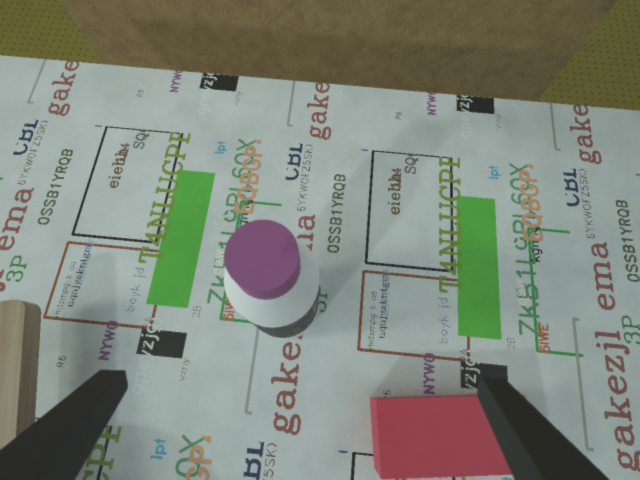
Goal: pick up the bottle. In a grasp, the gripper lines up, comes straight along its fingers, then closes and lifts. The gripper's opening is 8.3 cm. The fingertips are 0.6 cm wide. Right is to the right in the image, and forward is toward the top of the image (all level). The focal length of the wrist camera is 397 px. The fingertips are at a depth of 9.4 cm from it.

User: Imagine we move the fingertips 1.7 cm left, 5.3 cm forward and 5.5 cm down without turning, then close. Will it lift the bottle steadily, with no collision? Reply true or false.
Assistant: true

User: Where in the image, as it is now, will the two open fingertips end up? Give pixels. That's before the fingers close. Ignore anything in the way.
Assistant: (166, 239) and (368, 243)
